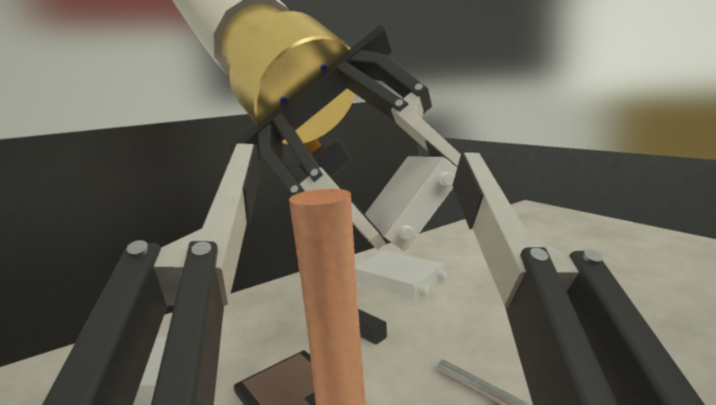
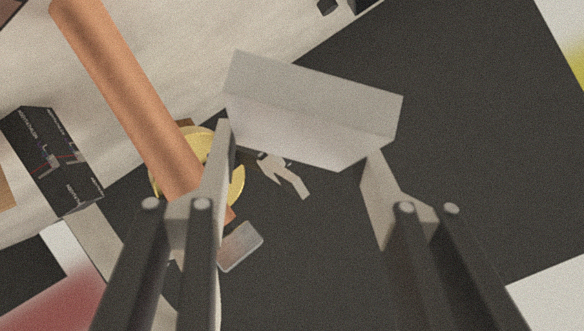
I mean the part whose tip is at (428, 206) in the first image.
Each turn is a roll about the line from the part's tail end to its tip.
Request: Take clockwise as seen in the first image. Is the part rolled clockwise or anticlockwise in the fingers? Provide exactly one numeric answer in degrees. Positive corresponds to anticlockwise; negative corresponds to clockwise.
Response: 14

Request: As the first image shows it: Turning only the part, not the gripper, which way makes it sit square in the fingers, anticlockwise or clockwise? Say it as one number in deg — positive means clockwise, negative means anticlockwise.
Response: 14

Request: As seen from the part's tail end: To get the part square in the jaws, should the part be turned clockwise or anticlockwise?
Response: Anticlockwise

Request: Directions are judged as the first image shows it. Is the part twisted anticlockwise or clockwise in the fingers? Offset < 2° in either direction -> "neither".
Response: Anticlockwise
